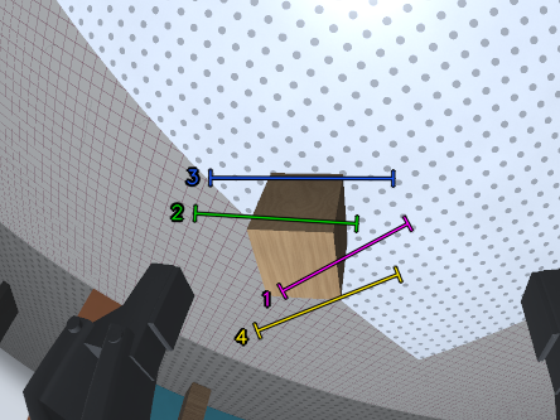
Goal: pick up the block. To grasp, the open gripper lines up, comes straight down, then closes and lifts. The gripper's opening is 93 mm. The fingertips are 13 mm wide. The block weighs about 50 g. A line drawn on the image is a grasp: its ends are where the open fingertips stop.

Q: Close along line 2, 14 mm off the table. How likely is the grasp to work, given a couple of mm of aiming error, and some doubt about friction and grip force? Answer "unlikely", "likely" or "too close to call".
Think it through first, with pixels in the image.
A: Open fingertips: (195, 213) and (356, 223)
Way in: clear.
The fingers overlap it by 32 mm from their tips.
Width at the pads: 38 mm
Once gripped, the pads press on it head-on.
Weight: about 50 g
Center of mass: (304, 235), 2 mm horizontally from the middle of where it's gripped
The pads can hold that.
Answer: likely
